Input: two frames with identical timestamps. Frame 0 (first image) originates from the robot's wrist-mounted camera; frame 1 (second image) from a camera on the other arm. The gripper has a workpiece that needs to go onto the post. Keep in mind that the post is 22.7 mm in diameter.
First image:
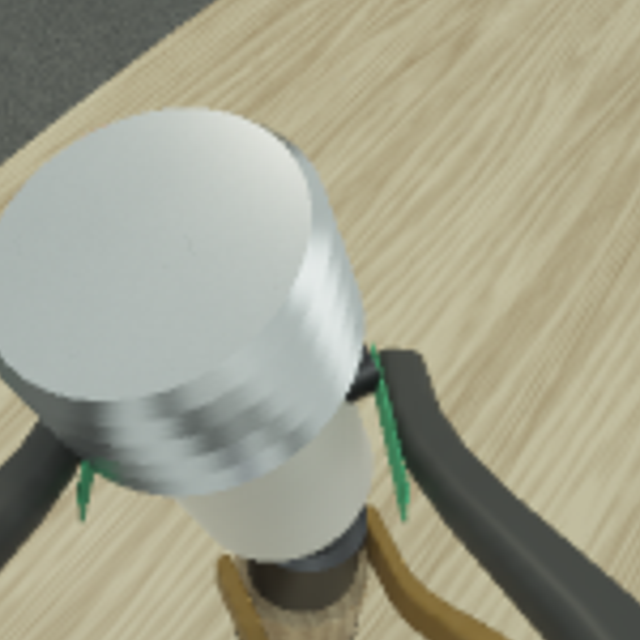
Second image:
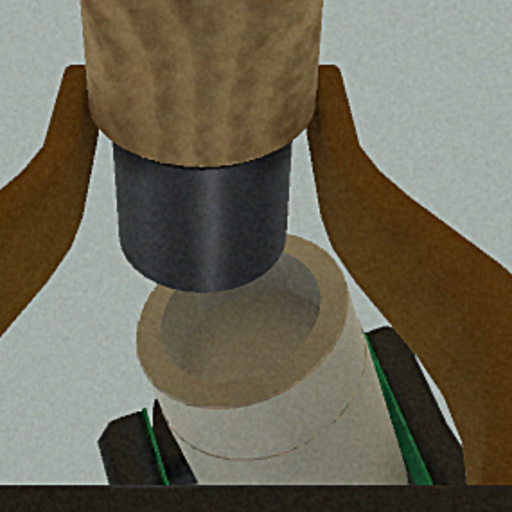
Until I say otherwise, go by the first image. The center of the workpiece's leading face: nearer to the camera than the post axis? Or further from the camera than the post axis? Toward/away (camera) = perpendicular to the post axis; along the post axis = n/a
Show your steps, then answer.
The first image: leading end at [280, 471], post at [307, 511]
The second image: leading end at [239, 310], post at [202, 241]
Let g be the gap along the axis, d the offset away from the first image's camera, and s the offset to the right in the first image
s ≈ -5.5 mm
In the first image it looks 6.3 mm out along the axis: 0.48 g + 0.88 d + 0.03 s = 6.3
In the second image it looks 10.0 mm out along the axis: 0.73 g - 0.6 d + 0.31 s = 10.0
Solving: g = 15.2 mm, d = -1.0 mm
Answer: nearer

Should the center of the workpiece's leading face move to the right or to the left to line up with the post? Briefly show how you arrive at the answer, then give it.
Leading end at [280, 471], post at [307, 511]
Gap along the axis ≈ 15.2 mm
Pushed straight on, it lands at [277, 513]
Its miss has a component of 29.8 px to the left
Scale that way ≈ 5.43 px/mm
Offset = 29.8 / 5.43 = 5.5 mm
Answer: right

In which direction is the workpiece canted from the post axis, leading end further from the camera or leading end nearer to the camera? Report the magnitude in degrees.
8° further

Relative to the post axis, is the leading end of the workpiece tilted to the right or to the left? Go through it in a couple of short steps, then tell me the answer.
Leading end at [280, 471]
50 mm back along its center line: [188, 323]
If it were straight, that would be at [290, 281]
The difference has a component of 97.7 px to the left
At about 7.52 px/mm, that's 97.7 / 7.52 = 13.0 mm
Its rear end leans asin(13.0 / 50) = 15° that way, so its leading end points to the right
Answer: right

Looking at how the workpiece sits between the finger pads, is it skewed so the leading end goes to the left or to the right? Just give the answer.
right
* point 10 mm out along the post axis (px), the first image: [310, 484]
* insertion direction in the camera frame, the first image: [0.00, 0.62, 0.79]
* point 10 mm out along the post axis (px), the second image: [203, 293]
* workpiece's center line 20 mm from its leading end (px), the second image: [273, 395]
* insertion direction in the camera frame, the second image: [0.00, -0.87, -0.50]
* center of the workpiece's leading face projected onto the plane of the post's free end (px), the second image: [241, 232]

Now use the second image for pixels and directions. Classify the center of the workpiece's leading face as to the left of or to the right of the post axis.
right
